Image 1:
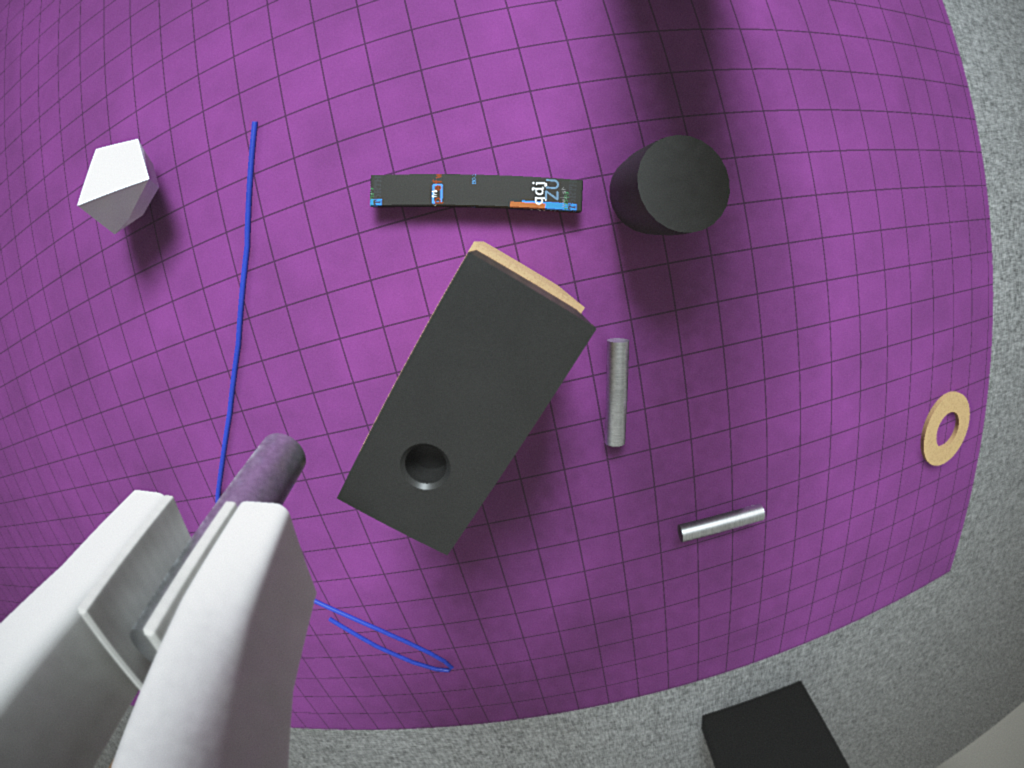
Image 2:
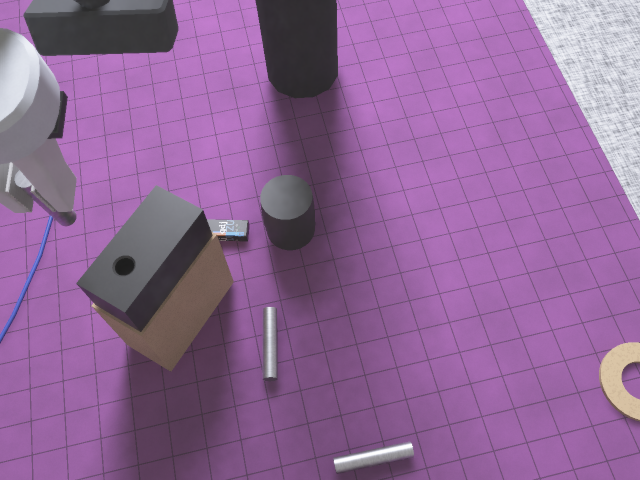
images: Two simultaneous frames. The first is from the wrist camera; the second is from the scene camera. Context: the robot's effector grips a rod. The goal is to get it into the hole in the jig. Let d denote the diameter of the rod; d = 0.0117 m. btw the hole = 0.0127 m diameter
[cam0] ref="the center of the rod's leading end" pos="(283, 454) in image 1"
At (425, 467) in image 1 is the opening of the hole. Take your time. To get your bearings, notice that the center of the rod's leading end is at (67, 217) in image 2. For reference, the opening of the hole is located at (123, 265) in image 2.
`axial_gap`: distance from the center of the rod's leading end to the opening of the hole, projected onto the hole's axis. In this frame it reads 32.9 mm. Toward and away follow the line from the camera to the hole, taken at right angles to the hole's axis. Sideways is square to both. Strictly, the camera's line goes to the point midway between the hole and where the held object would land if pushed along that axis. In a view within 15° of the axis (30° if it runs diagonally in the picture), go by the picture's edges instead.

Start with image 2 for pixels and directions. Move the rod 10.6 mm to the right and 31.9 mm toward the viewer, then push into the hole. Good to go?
No. Swing the rod's back end 5 degrees to the right and 6 degrees away from the viewer, pivoting on its tip. Then make that move, and guide it straight in.
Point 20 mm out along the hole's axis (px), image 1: (413, 500)
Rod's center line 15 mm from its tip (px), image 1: (258, 492)
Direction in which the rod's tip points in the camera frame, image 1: [-0.01, -0.41, 0.91]
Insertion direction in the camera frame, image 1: [-0.01, -0.29, 0.96]
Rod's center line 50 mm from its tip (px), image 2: (31, 183)
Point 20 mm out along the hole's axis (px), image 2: (114, 252)
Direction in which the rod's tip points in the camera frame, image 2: [0.02, 0.34, 0.94]
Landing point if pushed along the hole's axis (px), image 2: (85, 241)
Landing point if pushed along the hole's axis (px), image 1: (327, 408)
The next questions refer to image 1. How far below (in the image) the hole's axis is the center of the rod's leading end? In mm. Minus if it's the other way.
-18.3
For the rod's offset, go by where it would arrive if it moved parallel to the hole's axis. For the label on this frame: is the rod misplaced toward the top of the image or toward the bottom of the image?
Top
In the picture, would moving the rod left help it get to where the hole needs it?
No
